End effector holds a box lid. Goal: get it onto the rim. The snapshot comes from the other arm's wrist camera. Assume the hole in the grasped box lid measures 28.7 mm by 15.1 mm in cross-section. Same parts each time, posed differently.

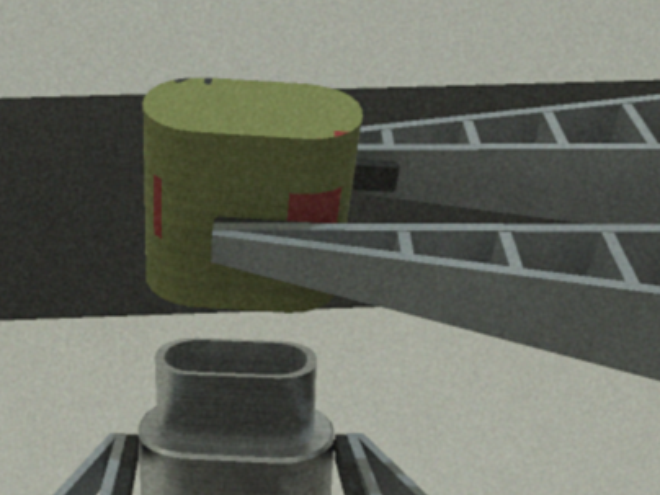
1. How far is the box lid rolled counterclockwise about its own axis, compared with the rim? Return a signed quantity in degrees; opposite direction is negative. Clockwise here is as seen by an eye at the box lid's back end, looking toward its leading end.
+2

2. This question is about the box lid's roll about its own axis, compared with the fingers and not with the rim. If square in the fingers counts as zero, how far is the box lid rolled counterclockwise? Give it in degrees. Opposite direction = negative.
0

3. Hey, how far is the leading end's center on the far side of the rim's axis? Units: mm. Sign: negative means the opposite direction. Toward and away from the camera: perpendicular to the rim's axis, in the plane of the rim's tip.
+1.7

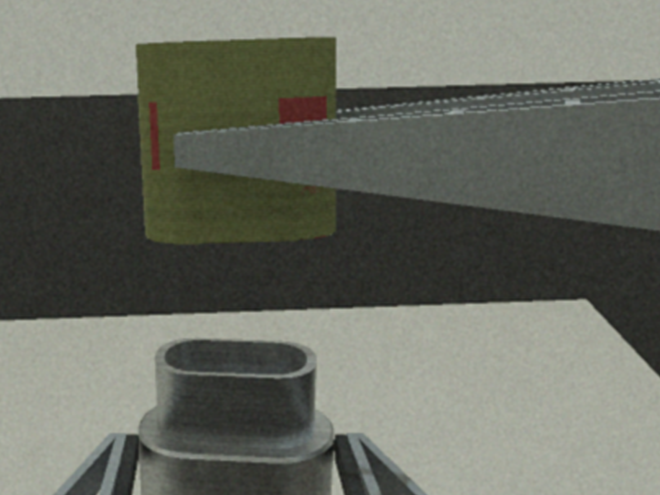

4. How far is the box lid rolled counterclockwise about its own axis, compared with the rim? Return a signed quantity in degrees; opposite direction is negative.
+6

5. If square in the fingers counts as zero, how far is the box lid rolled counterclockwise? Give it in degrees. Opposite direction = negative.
+20

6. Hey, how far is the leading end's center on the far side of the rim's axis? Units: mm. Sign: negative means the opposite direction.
+5.8

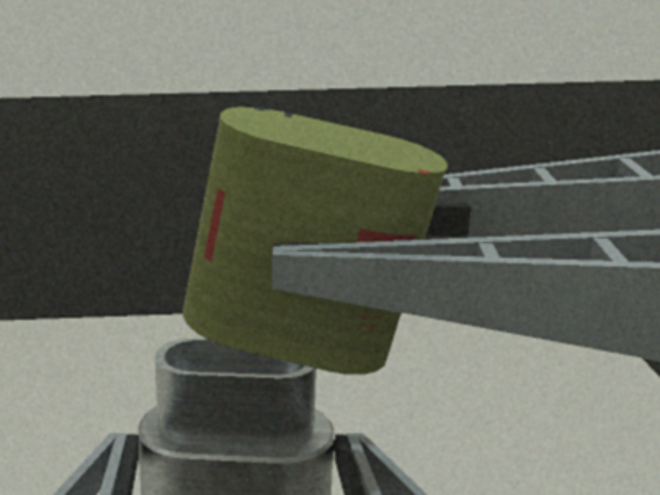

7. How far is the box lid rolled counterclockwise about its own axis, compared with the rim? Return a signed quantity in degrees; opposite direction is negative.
-3

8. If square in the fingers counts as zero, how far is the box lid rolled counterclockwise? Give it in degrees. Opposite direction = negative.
-3

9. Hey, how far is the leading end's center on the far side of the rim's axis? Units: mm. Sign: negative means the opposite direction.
-12.9

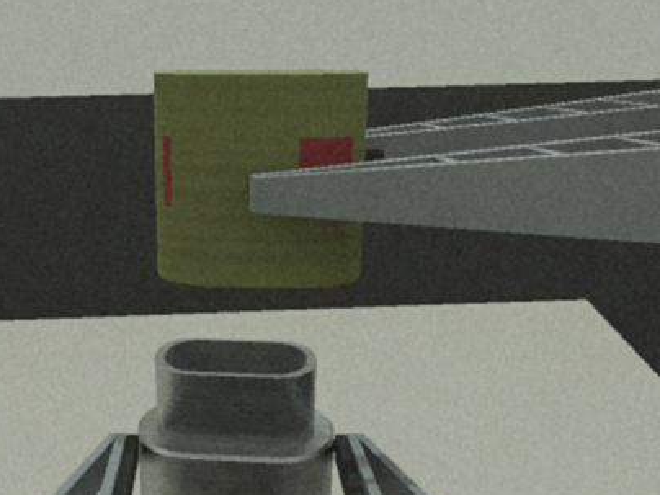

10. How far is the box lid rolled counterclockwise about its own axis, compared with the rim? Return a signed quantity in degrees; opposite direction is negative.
0

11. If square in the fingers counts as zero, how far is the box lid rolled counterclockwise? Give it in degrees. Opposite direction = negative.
-17

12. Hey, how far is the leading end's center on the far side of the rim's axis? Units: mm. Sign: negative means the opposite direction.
-4.6

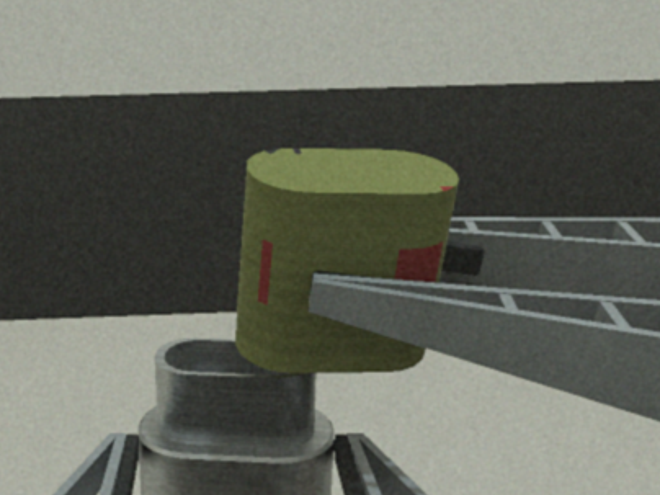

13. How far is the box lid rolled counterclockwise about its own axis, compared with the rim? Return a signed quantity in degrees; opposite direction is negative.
+11

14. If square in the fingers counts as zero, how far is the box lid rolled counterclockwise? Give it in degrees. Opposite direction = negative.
+12

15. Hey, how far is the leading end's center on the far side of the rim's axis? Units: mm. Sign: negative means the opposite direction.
-0.6

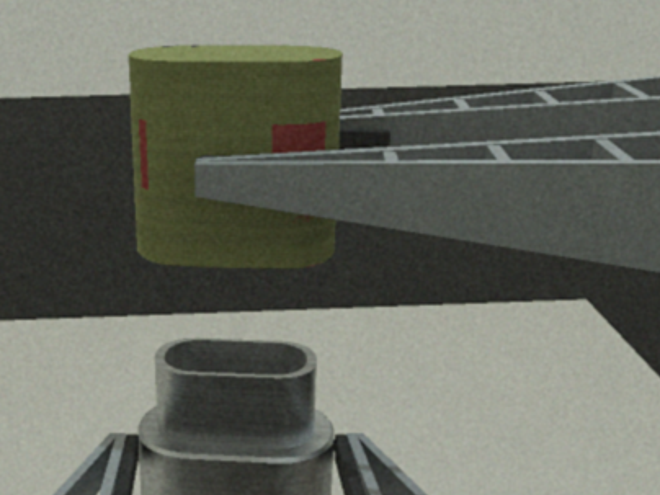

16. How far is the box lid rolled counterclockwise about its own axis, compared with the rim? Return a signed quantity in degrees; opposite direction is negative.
0

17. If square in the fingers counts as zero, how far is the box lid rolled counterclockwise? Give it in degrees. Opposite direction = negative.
0

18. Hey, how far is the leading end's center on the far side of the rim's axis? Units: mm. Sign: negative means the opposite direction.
0.0

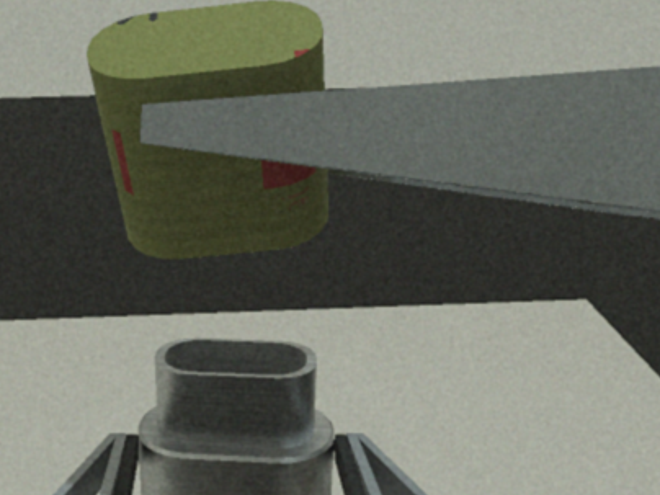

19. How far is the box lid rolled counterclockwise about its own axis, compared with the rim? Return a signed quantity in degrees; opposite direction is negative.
+6

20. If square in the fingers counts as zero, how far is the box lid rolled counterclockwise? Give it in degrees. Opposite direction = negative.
+17

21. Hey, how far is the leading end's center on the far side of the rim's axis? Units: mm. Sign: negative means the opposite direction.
-2.1

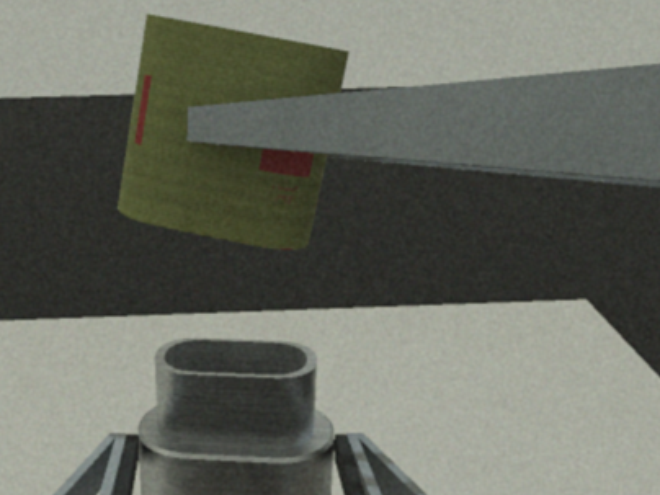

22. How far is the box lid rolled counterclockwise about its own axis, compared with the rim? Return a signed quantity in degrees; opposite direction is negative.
-2

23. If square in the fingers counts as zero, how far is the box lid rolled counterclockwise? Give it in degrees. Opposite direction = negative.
+2

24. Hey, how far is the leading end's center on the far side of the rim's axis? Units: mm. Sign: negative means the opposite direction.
+3.3
